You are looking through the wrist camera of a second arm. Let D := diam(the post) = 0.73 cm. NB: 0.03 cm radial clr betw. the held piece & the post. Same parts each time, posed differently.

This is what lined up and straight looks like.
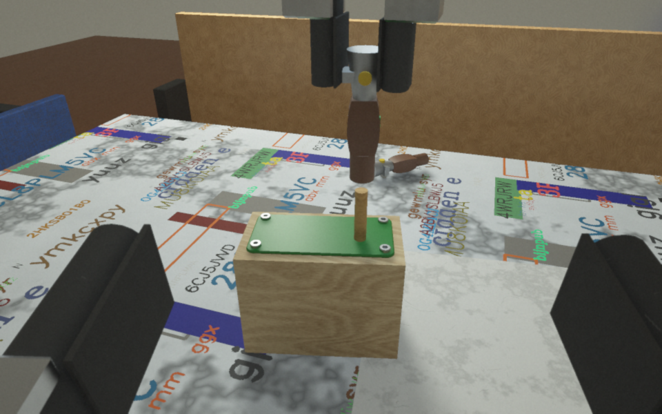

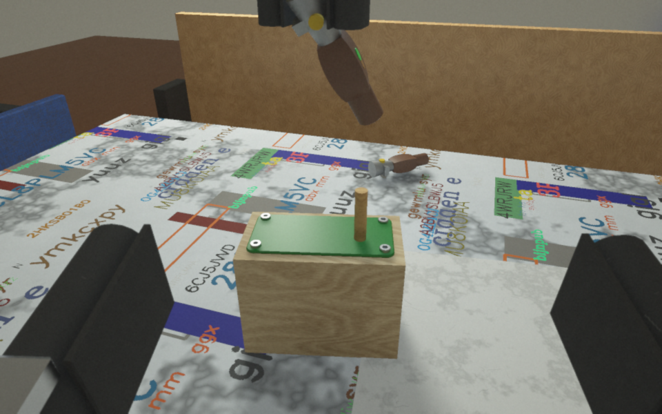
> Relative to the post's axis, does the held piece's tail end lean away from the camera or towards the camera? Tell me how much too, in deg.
Towards, 13°

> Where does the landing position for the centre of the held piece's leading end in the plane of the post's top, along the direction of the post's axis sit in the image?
(368, 192)
